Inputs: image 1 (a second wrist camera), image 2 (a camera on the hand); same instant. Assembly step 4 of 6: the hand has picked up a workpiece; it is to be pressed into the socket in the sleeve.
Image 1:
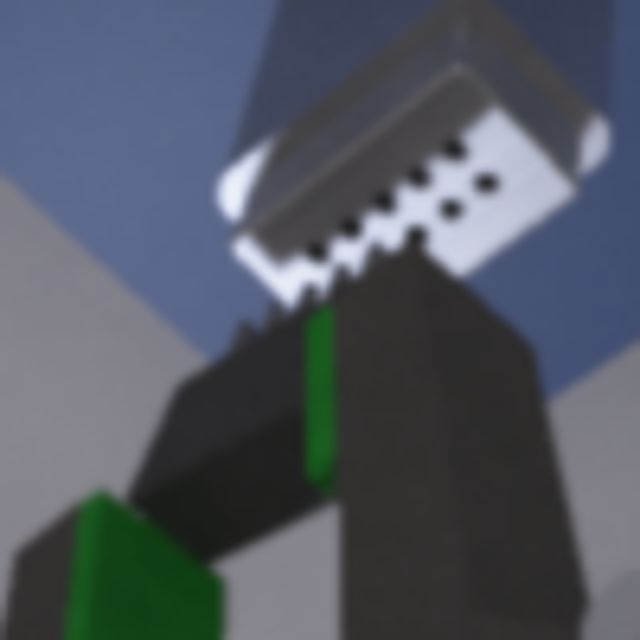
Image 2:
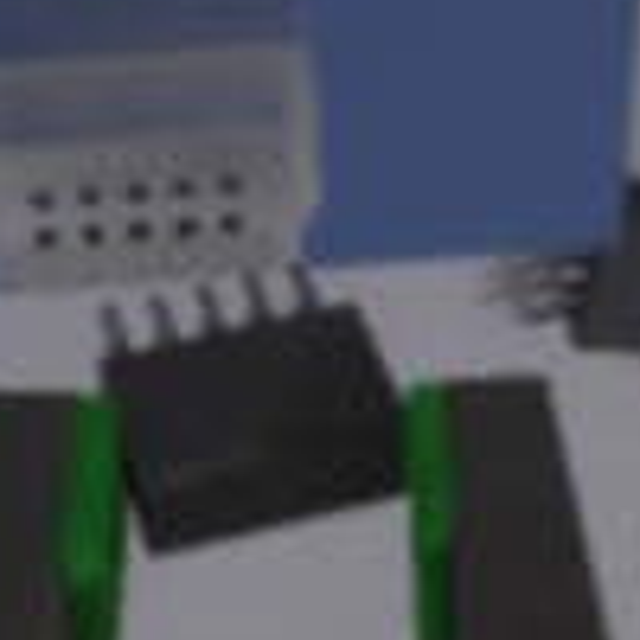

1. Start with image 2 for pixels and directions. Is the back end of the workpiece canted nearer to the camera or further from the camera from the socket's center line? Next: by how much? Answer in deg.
0 degrees
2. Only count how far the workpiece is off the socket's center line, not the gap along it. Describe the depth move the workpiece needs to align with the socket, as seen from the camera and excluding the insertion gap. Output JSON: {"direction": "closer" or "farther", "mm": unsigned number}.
{"direction": "closer", "mm": 2}
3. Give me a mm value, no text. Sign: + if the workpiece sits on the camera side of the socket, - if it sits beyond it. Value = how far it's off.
-2
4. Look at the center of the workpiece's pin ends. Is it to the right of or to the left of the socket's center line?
right
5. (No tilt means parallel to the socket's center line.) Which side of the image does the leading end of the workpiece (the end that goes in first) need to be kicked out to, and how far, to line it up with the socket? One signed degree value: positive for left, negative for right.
-12°
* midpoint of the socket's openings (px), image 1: (401, 220)
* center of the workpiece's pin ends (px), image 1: (327, 304)
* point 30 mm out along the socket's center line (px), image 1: (357, 464)
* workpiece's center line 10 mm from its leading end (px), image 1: (289, 398)
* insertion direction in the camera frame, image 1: [0.11, -0.63, 0.77]
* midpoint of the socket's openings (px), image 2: (137, 214)
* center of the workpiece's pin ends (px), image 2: (204, 309)
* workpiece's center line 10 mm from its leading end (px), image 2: (241, 399)
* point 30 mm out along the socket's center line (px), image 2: (151, 502)
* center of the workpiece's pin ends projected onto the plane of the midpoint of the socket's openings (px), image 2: (198, 228)
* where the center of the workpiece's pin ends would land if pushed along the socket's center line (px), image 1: (342, 236)
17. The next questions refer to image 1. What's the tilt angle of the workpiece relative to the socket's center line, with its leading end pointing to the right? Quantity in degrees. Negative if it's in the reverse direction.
7
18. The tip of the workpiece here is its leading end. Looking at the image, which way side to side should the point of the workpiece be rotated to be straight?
Left
